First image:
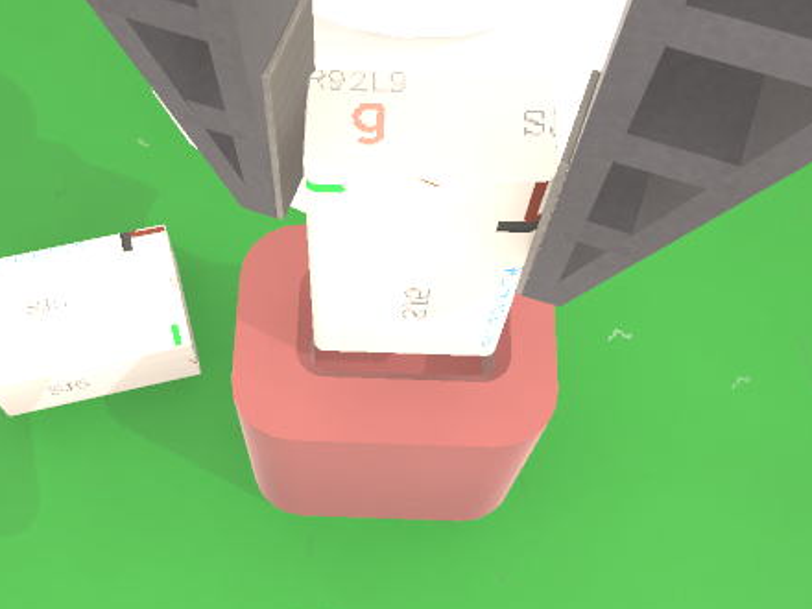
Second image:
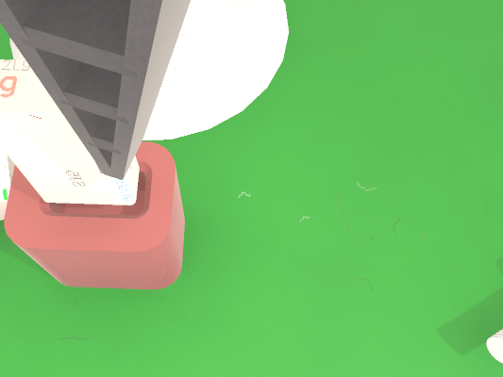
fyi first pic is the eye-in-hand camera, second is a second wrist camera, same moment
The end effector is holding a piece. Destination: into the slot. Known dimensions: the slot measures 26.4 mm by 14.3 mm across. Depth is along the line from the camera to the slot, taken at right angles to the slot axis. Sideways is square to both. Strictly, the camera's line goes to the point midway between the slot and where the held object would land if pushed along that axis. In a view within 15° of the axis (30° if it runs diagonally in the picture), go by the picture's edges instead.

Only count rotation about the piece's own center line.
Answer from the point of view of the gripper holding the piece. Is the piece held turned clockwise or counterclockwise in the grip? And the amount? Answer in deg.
Counterclockwise, 18°

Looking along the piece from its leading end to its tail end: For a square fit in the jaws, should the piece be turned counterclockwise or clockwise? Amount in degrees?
Counterclockwise, 18°
